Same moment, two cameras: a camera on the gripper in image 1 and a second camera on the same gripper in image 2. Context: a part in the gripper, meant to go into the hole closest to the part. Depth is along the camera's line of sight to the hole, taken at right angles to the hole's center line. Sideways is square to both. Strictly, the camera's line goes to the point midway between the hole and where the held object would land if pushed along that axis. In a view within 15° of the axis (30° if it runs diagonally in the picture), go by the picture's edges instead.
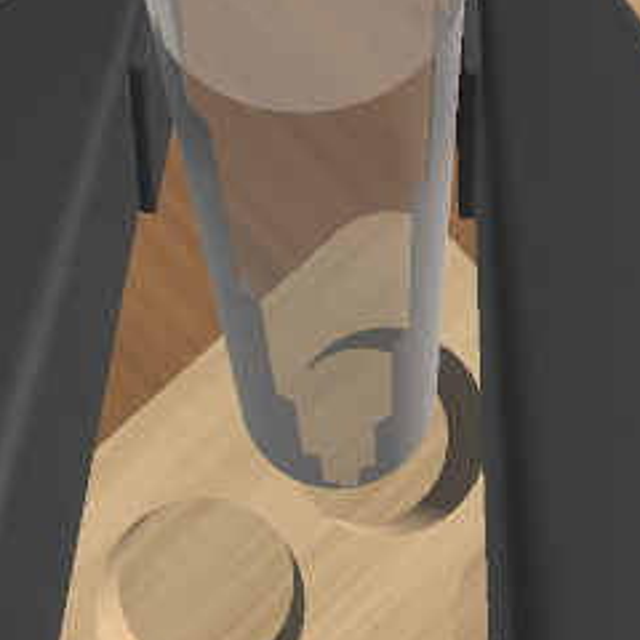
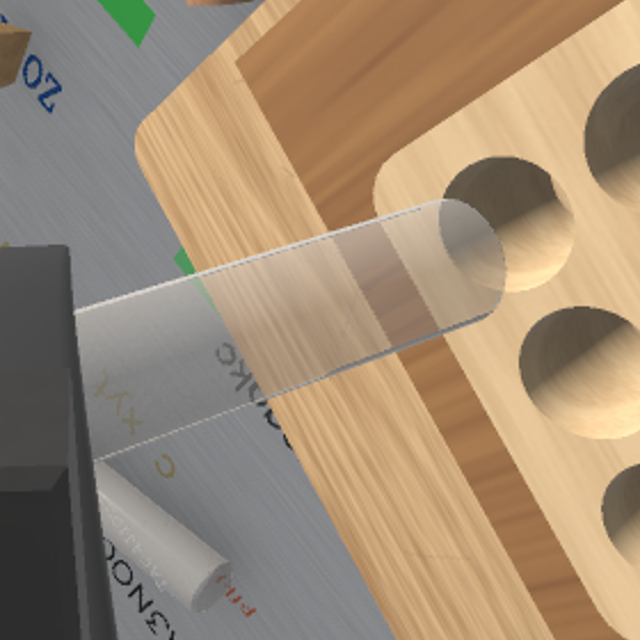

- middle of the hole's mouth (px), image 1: (387,430)
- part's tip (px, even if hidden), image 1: (338,393)
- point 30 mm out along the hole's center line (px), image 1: (416,425)
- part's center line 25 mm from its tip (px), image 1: (330,300)
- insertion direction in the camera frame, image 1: [-0.07, 0.25, 0.96]
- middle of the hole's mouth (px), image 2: (503,225)
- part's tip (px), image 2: (459,259)
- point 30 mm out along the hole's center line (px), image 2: (382,286)
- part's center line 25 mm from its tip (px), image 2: (316,307)
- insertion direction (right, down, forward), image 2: [0.75, -0.32, 0.58]
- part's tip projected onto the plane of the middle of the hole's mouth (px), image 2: (474,251)
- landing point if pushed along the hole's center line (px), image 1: (335,395)
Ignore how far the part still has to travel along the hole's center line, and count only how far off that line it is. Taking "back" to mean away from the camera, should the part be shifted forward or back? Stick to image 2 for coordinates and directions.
forward
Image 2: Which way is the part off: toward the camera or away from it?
Away from the camera, 6 mm.
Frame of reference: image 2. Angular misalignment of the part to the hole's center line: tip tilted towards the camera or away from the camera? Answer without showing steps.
towards
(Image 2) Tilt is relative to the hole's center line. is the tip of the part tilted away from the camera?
no
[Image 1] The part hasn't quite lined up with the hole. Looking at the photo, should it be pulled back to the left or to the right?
It should be pulled back to the right.
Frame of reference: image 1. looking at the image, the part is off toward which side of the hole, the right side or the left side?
the left side
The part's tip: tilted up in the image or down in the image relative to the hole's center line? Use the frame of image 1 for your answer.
down
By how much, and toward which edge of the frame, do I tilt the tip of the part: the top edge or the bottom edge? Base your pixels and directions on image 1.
15° toward the top edge
